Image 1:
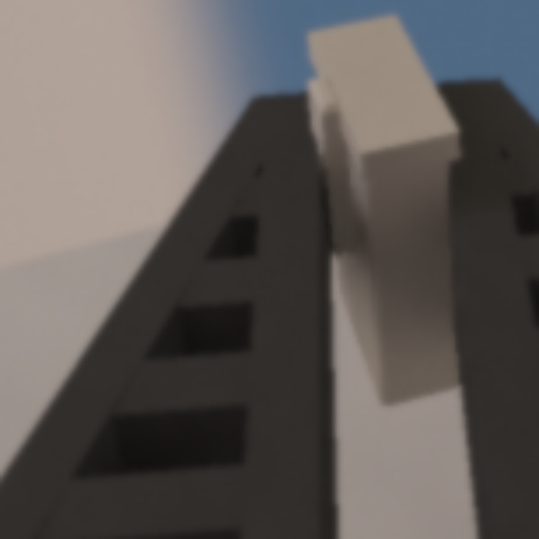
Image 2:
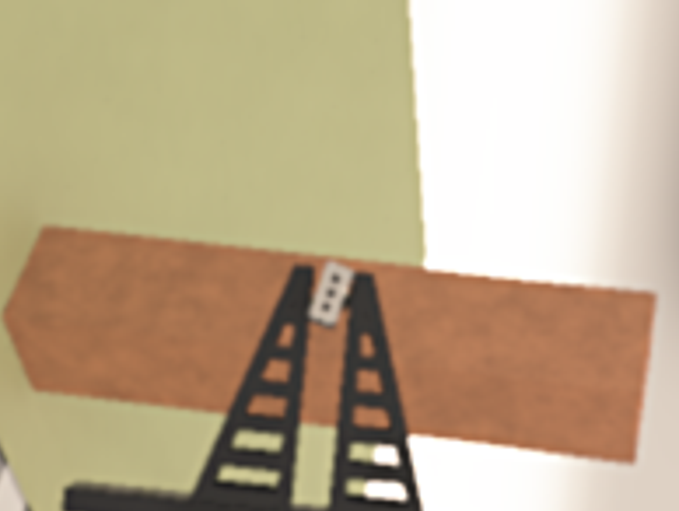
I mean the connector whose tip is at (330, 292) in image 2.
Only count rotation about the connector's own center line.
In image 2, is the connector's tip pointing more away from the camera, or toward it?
Toward

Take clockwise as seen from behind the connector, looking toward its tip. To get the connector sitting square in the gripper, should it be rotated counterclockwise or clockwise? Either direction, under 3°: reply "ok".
Clockwise

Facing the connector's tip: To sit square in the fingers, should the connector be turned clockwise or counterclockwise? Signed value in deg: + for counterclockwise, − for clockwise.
13.1
